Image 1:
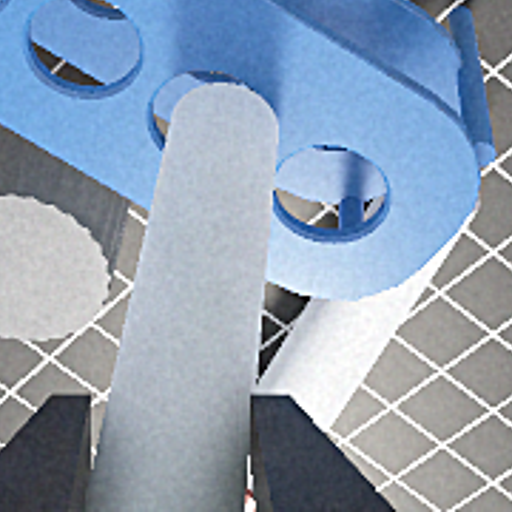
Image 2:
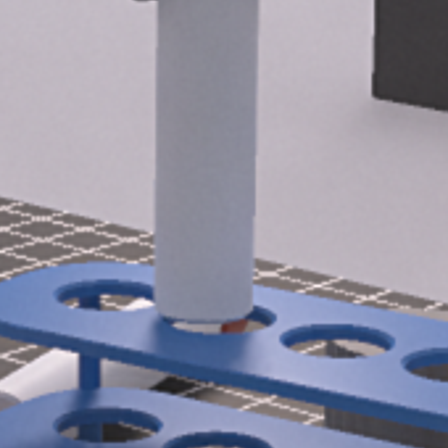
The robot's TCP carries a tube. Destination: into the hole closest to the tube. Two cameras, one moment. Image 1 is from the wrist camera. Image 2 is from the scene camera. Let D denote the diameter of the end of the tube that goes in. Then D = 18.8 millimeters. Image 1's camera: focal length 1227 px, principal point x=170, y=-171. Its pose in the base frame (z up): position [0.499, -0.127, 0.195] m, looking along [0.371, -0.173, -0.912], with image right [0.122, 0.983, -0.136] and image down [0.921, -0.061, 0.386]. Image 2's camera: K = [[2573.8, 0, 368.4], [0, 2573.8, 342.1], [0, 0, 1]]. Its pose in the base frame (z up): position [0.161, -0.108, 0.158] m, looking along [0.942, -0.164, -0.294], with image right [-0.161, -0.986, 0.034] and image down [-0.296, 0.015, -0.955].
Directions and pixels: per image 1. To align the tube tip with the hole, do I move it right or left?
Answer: left
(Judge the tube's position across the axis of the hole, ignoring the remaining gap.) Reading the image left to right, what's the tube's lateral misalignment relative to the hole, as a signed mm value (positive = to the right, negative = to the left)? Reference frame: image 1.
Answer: +3 mm
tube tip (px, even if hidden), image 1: x=225, y=125
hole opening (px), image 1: x=207, y=122
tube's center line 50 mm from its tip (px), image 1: x=189, y=347
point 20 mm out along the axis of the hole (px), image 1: x=193, y=197
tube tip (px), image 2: x=203, y=311
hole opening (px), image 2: x=220, y=317
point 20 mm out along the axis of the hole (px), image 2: x=221, y=214
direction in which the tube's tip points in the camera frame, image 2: [-0.03, 0.96, 0.29]
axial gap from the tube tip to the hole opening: 1 mm
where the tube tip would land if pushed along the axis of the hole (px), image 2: x=203, y=317
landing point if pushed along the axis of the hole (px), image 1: x=225, y=120
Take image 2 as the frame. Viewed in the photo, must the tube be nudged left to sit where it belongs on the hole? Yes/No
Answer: No
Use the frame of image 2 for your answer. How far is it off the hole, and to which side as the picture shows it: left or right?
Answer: 3 mm to the left
